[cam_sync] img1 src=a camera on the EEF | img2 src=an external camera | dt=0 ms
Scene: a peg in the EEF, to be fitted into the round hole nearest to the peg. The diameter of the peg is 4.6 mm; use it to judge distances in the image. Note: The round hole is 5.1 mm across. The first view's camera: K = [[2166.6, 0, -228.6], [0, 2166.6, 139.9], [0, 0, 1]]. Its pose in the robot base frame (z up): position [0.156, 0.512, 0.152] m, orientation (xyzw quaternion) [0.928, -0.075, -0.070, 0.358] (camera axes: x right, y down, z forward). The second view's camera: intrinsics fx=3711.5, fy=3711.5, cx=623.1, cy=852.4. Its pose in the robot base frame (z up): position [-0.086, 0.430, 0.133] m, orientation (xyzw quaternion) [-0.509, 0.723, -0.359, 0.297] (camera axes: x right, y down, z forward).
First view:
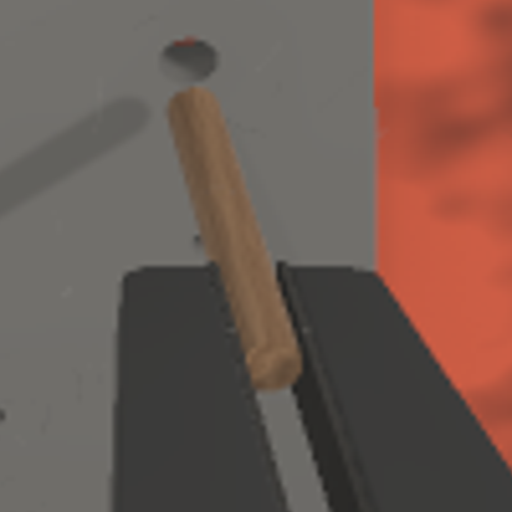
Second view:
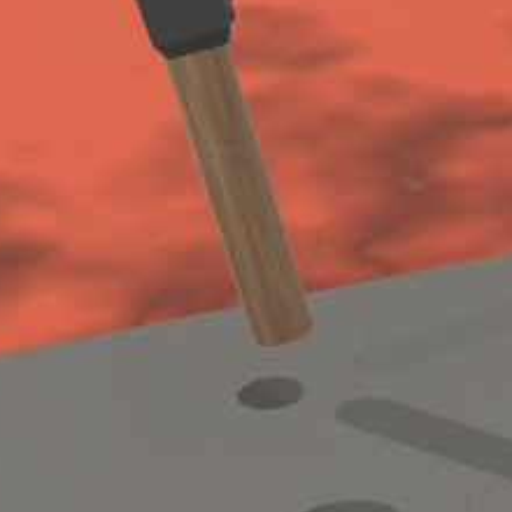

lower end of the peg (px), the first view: [192, 110]
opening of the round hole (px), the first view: [188, 61]
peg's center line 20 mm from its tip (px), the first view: [234, 248]
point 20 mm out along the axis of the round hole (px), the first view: [204, 225]
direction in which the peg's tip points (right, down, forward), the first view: [0.00, -0.55, 0.84]
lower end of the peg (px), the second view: [283, 332]
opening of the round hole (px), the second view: [272, 393]
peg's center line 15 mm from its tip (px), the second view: [223, 141]
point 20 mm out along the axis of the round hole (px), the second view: [238, 140]
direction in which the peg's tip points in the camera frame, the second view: [0.24, 0.83, 0.50]
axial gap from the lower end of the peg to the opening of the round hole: 5 mm
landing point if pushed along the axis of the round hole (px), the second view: [290, 389]
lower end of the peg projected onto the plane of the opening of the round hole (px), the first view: [189, 74]
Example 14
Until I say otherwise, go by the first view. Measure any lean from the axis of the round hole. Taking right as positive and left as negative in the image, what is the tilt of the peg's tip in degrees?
-6.2°
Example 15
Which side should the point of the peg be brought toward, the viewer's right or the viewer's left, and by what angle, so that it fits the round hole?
The viewer's right, 6.2°
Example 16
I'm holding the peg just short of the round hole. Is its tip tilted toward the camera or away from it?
Away from the camera.
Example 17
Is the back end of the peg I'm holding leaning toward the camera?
Yes.
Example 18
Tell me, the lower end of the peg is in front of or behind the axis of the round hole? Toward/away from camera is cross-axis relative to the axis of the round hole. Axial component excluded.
behind
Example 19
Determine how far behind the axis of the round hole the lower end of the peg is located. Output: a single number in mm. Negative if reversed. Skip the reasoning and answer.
1
